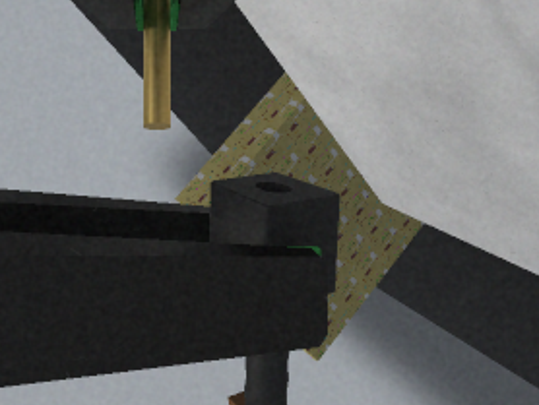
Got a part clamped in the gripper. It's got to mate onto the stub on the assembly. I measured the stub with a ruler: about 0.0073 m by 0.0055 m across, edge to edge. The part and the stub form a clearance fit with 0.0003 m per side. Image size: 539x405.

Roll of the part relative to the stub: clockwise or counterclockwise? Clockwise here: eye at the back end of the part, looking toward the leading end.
clockwise
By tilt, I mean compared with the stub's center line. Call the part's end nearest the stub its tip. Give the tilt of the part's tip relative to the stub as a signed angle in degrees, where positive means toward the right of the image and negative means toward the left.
+3°
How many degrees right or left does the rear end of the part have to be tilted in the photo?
3° right.
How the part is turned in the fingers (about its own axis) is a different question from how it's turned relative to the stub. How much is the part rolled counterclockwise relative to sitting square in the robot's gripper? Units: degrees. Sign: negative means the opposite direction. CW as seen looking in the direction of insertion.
-28
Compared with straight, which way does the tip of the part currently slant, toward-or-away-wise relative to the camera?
Toward the camera
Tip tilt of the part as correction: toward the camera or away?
As correction, the tip should be tilted 20° away from the camera.
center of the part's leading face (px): [273, 187]
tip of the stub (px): [157, 126]
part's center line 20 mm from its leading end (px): [269, 286]
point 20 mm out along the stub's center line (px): [157, 229]
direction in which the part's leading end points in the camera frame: [0.01, -0.99, -0.13]
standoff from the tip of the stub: 12 mm
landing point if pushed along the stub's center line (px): [270, 125]
